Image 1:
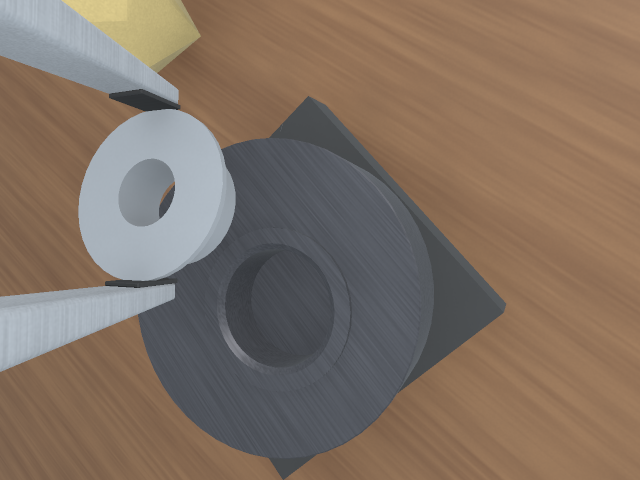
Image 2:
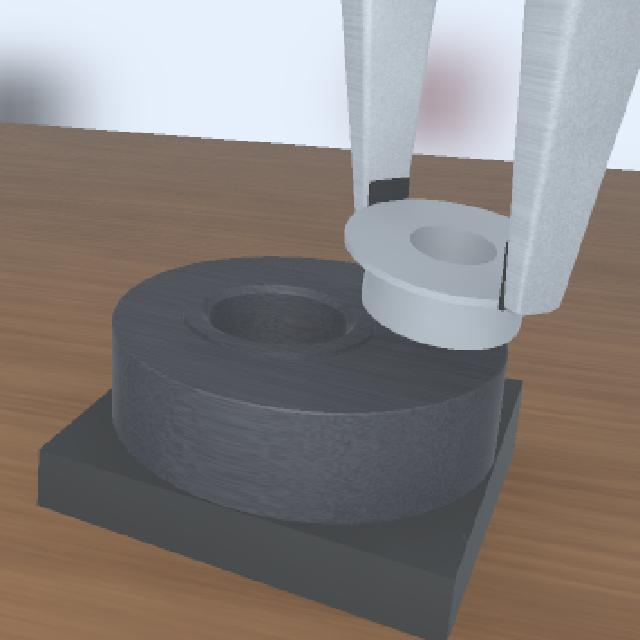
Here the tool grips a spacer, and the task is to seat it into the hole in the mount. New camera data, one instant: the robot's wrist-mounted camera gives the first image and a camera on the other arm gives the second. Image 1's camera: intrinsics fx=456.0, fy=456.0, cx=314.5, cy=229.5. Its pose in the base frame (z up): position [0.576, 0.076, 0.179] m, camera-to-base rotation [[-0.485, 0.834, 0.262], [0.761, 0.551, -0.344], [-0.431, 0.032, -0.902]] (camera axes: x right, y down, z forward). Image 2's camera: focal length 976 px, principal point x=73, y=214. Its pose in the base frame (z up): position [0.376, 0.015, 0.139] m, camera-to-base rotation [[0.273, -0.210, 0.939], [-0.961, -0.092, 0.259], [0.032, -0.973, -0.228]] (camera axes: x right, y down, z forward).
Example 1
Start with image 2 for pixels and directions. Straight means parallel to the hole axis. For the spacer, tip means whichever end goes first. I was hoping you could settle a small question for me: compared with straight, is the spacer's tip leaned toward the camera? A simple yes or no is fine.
No
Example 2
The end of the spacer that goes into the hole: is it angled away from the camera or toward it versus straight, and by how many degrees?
Away from the camera, 8°
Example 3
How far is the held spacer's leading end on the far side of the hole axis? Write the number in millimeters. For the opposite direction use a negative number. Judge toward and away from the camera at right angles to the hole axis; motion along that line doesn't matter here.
-12.0
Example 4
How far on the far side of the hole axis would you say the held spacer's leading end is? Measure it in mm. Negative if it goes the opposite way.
-12.0
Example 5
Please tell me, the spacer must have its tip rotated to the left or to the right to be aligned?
To the right.
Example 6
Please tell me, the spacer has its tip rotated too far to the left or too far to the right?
Too far to the left.
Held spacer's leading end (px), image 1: x=184, y=206
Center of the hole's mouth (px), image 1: x=272, y=308
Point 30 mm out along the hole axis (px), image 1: x=220, y=324
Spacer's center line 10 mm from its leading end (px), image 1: x=164, y=199
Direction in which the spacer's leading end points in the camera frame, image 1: [0.36, 0.19, 0.91]
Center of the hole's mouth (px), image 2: x=277, y=312
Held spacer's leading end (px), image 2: x=438, y=307
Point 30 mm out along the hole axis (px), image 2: x=283, y=210
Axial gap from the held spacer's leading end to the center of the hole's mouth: 11.0 mm
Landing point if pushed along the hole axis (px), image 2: x=434, y=346
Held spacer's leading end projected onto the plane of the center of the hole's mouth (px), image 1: x=204, y=209
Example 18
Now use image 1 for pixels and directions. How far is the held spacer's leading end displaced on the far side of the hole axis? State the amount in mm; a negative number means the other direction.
24.6
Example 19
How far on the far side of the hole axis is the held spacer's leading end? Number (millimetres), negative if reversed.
24.6
